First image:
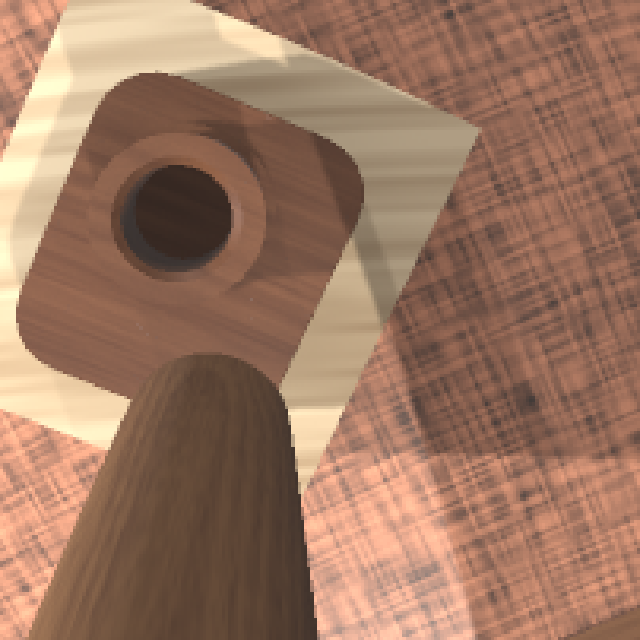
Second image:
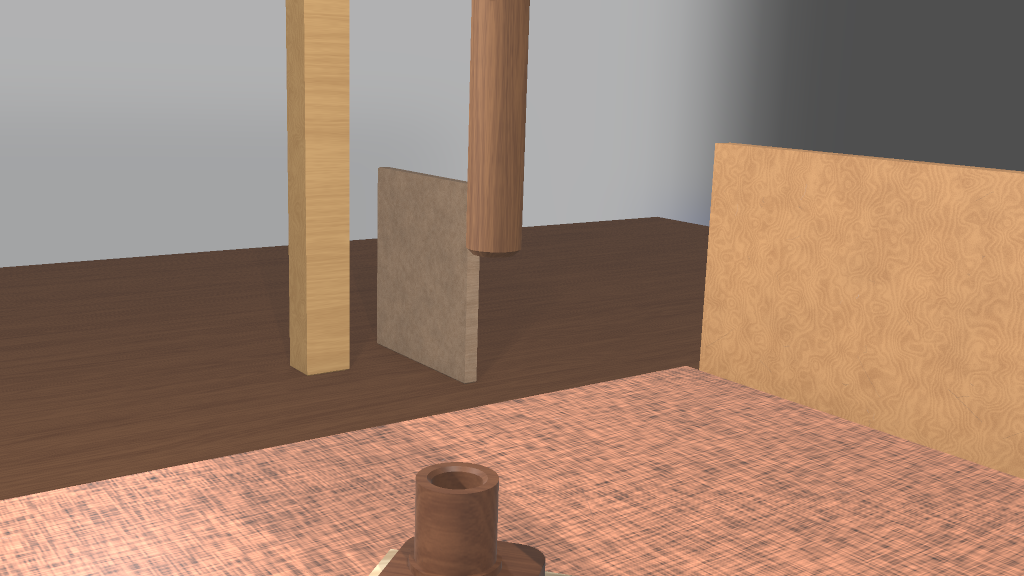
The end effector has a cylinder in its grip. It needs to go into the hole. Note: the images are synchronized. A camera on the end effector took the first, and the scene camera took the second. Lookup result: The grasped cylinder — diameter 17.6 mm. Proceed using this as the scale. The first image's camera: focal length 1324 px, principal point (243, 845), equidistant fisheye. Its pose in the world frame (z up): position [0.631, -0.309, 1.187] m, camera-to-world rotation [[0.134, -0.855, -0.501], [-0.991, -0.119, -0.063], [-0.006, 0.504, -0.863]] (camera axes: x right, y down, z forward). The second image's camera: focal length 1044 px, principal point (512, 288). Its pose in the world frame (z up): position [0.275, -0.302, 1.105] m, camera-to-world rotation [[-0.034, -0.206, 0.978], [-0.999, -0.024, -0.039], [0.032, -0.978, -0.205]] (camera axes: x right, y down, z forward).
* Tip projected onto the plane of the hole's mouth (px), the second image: (486, 497)
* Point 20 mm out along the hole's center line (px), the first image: (169, 226)
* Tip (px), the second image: (493, 253)
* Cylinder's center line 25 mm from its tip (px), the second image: (495, 174)
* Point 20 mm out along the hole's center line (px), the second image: (458, 422)
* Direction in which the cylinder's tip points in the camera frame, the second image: [-0.03, 0.98, 0.20]
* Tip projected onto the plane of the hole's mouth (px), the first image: (223, 326)
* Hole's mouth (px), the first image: (176, 219)
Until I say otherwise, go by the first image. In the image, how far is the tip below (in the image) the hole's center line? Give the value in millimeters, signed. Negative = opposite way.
18.1
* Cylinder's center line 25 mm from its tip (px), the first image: (199, 490)
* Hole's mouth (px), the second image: (457, 477)
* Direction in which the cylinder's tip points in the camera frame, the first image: [0.01, -0.50, 0.86]
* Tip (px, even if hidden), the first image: (208, 430)
